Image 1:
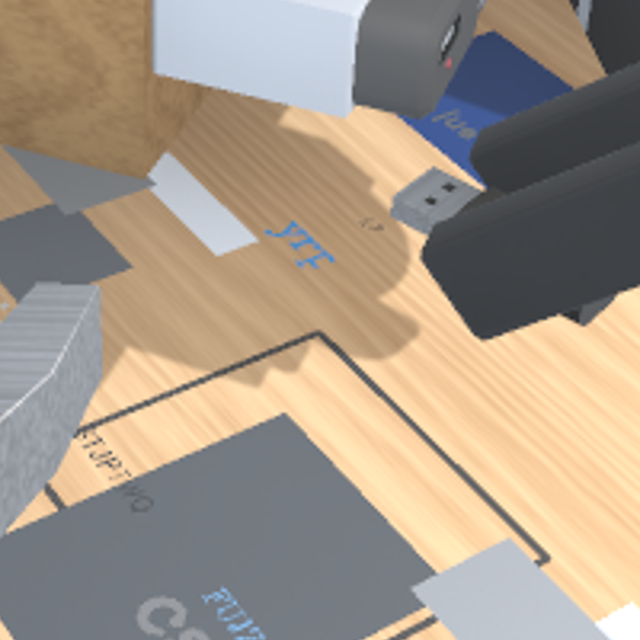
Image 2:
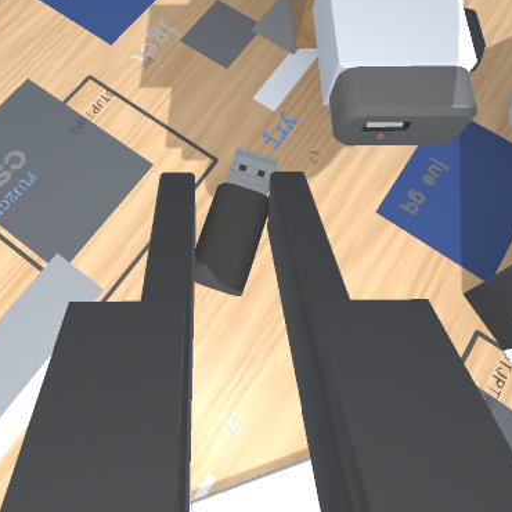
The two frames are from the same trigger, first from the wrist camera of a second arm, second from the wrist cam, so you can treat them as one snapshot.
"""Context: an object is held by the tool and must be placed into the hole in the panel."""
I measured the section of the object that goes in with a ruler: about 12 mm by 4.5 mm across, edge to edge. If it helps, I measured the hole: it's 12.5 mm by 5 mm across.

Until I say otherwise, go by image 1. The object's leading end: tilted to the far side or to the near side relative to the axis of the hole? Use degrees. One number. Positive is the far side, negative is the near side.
16
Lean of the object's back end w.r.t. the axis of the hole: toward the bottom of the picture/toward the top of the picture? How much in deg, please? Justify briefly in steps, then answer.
Leading end at (411,190)
10 mm back along its center line: (459,215)
If it were straight, that would be at (468,204)
The difference has a component of 12.0 px toward the bottom of the picture
At about 5.95 px/mm, that's 12.0 / 5.95 = 2.0 mm
Its back end leans asin(2.0 / 10) = 12° that way, so its leading end points toward the top of the picture
=> 12° down
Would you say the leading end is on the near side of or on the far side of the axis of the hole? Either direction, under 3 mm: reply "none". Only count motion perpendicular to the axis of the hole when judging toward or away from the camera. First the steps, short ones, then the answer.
Image 1: leading end at (411,190), hole at (450,38)
Image 2: leading end at (257,156), hole at (386,126)
Let g be the gap along the axis, d the offset away from image 1's camera, and s the offset downward in image 1
s ≈ 27.6 mm
In image 1 it looks -0.8 mm out along the axis: 0.98 g + 0.19 d - 0.01 s = -0.8
In image 2 it looks -35.5 mm across the axis (right is positive): 0.58 d - 0.82 s = -35.5
Solving: g = 3.8 mm, d = -22.2 mm
=> near side
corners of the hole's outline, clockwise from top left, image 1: (461,10), (458,33), (440,66), (442,43)
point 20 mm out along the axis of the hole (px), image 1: (557,62)
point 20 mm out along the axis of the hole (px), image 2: (397,195)
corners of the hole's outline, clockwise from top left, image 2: (365,122), (412,122), (406,131), (360,131)
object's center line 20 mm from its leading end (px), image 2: (235,220)
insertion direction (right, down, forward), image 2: [-0.01, -0.91, 0.42]
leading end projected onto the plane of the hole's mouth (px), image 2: (256,144)
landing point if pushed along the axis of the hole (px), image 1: (391,185)
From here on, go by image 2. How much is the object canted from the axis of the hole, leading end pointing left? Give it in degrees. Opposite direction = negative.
-19
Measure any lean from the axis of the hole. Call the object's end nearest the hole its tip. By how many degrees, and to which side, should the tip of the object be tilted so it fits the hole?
19° to the left
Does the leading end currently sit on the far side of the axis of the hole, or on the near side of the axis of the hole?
far side
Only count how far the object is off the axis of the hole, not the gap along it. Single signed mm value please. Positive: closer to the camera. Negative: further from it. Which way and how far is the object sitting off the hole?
-2.2
